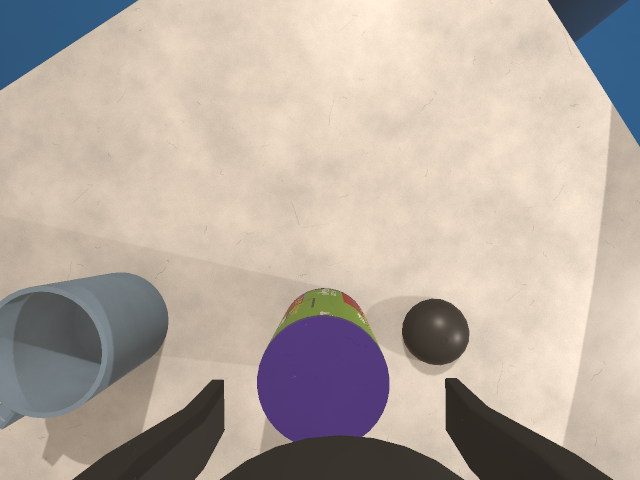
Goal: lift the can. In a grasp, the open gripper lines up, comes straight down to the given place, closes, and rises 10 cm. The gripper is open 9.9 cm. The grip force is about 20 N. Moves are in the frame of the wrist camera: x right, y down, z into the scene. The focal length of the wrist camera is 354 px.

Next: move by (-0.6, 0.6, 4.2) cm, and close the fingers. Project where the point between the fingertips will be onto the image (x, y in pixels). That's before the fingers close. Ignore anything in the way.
(320, 381)

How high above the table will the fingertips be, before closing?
10.6 cm

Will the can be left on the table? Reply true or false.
false

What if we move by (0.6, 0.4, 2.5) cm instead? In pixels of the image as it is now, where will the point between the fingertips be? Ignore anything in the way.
(344, 390)
